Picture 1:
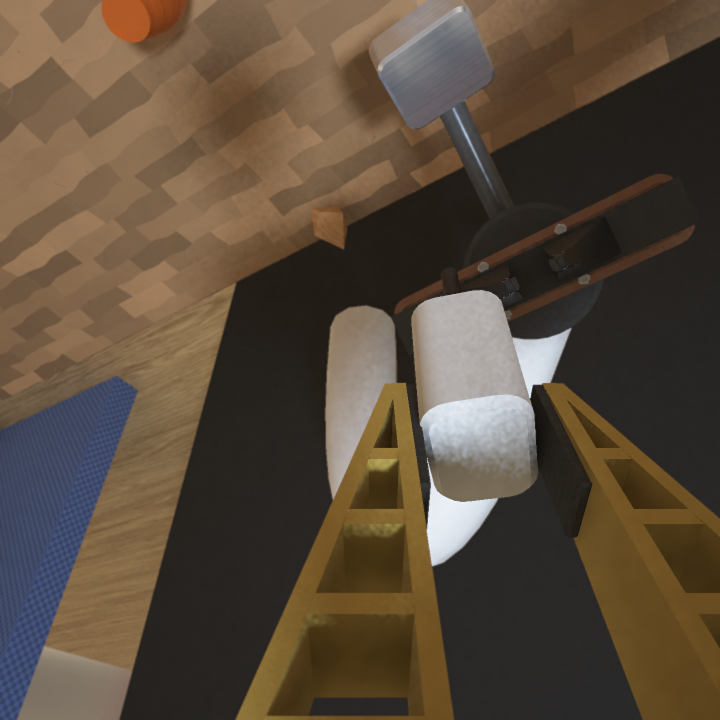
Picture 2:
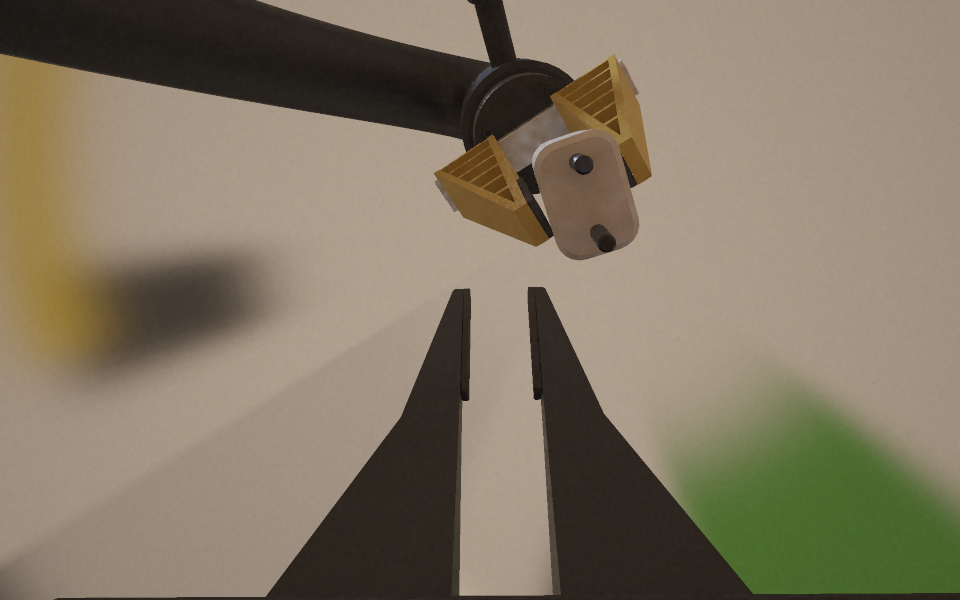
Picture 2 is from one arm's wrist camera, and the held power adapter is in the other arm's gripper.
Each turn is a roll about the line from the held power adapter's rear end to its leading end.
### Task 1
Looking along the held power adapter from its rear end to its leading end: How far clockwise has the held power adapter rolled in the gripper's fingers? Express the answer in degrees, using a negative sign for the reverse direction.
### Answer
-14

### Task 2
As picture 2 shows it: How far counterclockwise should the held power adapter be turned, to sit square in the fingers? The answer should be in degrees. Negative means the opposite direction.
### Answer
+14
